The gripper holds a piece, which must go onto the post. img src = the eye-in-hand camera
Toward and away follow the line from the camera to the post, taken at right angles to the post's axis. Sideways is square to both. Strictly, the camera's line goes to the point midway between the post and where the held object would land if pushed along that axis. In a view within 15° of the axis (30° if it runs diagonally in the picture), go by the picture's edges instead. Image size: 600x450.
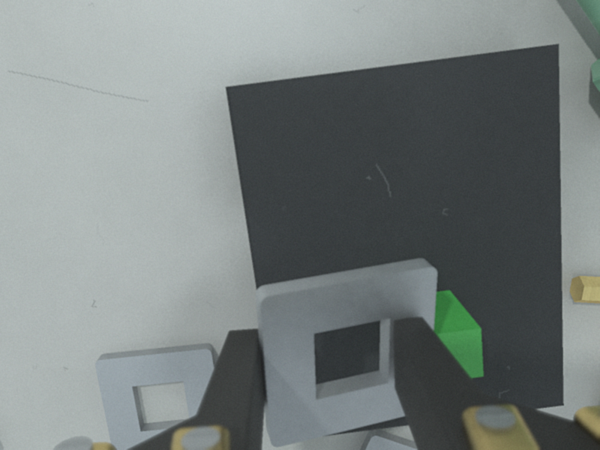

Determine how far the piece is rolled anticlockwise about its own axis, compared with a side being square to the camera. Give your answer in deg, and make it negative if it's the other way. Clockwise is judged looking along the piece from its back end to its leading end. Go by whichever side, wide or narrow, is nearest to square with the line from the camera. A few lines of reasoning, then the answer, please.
Across its leading end, its midline runs from (260, 364) to (422, 330)
Square to the camera, that would run from (271, 394) to (416, 300)
So it's rolled about 26° clockwise
So: -26
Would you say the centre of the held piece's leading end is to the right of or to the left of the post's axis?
Left
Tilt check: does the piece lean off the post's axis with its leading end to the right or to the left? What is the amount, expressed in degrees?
10 degrees left
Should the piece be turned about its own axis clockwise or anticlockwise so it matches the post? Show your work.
Across its leading end, its midline runs from (260, 364) to (422, 330)
Matched to the post, that would run from (261, 368) to (422, 326)
So it's rolled about 3° clockwise
So: Anticlockwise
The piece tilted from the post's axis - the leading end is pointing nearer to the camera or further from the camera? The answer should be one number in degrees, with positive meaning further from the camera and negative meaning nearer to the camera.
-14
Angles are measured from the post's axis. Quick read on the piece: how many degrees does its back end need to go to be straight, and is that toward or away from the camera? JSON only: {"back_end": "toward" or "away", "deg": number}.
{"back_end": "toward", "deg": 14}
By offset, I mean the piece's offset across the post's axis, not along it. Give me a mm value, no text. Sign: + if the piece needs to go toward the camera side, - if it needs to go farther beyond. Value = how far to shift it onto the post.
-15.8
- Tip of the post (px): (456, 356)
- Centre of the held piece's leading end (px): (344, 347)
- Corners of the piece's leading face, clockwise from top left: (254, 286), (426, 256), (419, 397), (266, 433)
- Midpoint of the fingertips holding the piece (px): (328, 359)
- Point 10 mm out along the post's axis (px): (471, 380)
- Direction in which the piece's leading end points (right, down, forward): [-0.28, -0.36, 0.89]
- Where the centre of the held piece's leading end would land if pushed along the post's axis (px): (340, 329)
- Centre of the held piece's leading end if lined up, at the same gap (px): (467, 374)
